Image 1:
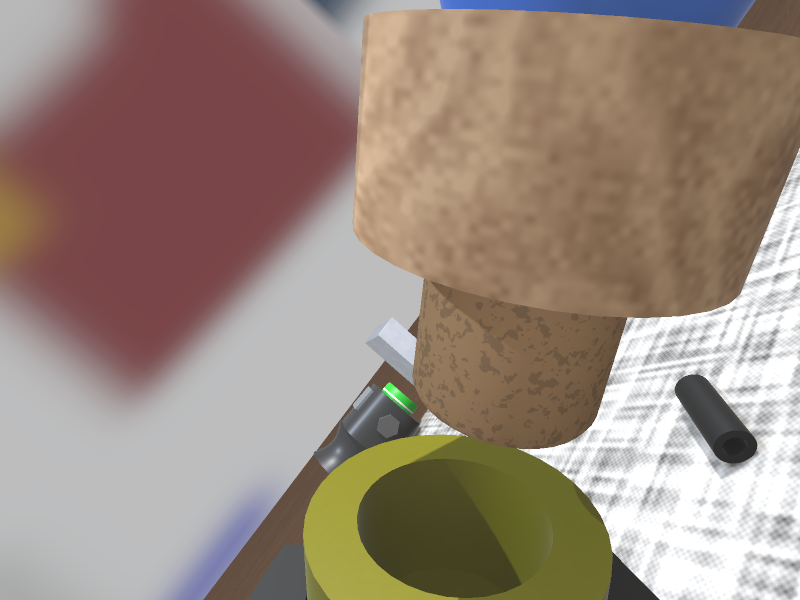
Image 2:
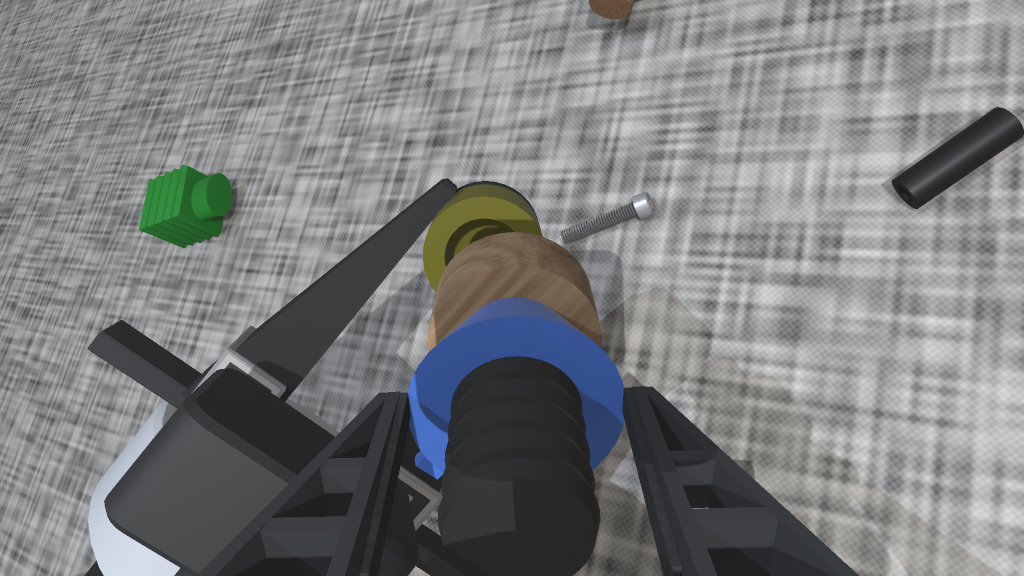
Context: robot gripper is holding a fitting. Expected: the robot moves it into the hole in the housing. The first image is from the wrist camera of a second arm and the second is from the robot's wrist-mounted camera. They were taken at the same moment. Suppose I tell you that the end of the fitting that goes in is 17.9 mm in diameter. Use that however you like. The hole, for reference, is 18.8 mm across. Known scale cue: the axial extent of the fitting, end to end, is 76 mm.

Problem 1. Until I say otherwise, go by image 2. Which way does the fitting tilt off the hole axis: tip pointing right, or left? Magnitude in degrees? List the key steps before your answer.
Tip at [513, 271]
50 mm back along its center line: [516, 409]
If it were straight, that would be at [521, 366]
The difference has a component of 5.3 px left
At about 6.6 px/mm, that's 5.3 / 6.6 = 0.8 mm
Its tail end leans asin(0.8 / 50) = 1° that way, so its tip points right
Final answer: right, 1°

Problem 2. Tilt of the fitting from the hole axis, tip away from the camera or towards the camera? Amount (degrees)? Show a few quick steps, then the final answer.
Tip at [513, 271]
50 mm back along its center line: [516, 409]
If it were straight, that would be at [521, 366]
The difference has a component of 44.5 px away from the camera
At about 5.99 px/mm, that's 44.5 / 5.99 = 7.4 mm
Its tail end leans asin(7.4 / 50) = 9° that way, so its tip points towards the camera
Final answer: towards, 9°

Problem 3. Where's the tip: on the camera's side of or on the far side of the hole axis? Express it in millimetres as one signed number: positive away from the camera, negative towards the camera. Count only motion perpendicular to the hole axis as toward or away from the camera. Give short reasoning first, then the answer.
Image 2: tip at [513, 271], hole at [484, 257]
Image 1: tip at [501, 390], hole at [453, 515]
Let g be the gap along the axis, d the offset away from image 2's camera, and s the offset to the right in image 2
s ≈ 6.4 mm
In image 2 it looks 2.5 mm out along the axis: 0.27 g + 0.96 d - 0.07 s = 2.5
In image 1 it looks 11.9 mm out along the axis: 0.76 g - 0.42 d + 0.49 s = 11.9
Solving: g = 11.4 mm, d = -0.1 mm
Final answer: -0.1
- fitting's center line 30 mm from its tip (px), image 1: [571, 54]
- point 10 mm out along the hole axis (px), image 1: [456, 426]
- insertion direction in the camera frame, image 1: [0.00, 0.95, 0.30]
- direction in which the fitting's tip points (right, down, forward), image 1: [-0.09, 0.90, 0.42]
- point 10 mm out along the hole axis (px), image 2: [483, 269]
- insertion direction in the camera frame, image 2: [-0.02, -0.31, 0.95]
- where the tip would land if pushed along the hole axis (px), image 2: [512, 257]
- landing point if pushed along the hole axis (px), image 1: [494, 487]
